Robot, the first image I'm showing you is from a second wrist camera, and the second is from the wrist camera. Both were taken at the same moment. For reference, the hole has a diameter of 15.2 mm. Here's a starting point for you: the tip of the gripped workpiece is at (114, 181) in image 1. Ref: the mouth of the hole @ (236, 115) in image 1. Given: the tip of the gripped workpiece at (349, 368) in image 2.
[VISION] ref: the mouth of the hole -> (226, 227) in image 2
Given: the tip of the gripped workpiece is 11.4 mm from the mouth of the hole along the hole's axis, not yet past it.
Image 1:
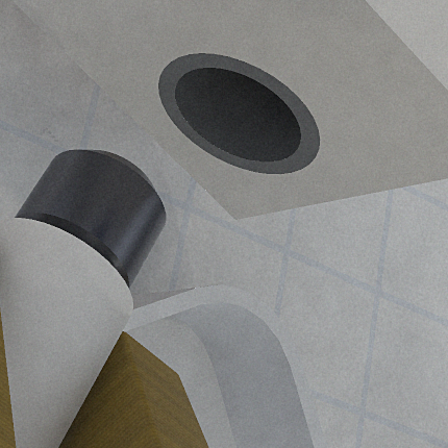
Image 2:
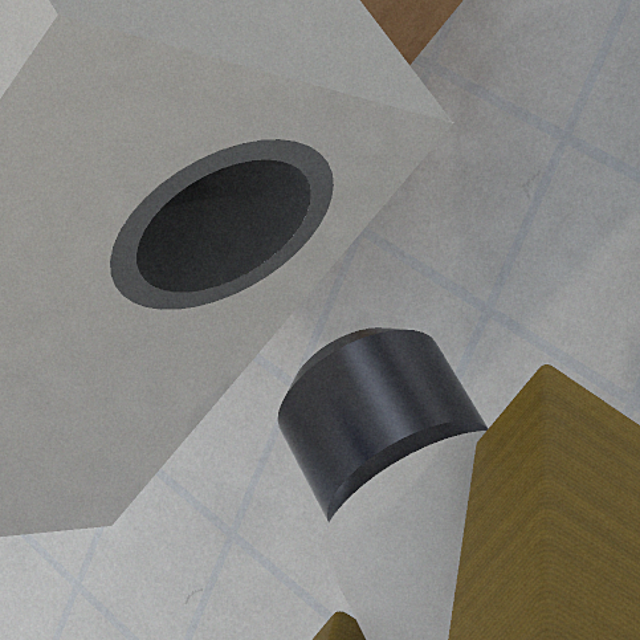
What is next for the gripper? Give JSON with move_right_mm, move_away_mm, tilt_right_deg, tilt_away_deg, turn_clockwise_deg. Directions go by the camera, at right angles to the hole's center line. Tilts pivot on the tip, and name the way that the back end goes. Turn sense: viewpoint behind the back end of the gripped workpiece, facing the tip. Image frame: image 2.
{"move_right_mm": -2.2, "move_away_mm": -10.4, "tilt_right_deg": 3, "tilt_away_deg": 3, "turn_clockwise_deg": 0}
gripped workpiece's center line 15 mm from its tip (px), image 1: (54, 281)
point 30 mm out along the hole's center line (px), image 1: (109, 328)
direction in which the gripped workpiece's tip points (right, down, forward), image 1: [0.50, -0.69, 0.52]
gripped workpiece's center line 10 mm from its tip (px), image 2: (401, 461)
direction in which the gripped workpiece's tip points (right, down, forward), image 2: [-0.50, -0.74, 0.45]
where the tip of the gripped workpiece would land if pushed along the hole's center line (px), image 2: (284, 270)
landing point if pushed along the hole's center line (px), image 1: (159, 111)
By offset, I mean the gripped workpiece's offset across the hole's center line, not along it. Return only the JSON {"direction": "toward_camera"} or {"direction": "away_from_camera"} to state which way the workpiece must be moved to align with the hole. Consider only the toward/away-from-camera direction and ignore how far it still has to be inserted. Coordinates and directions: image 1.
{"direction": "toward_camera"}
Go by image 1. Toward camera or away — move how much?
7.3 mm toward the camera.
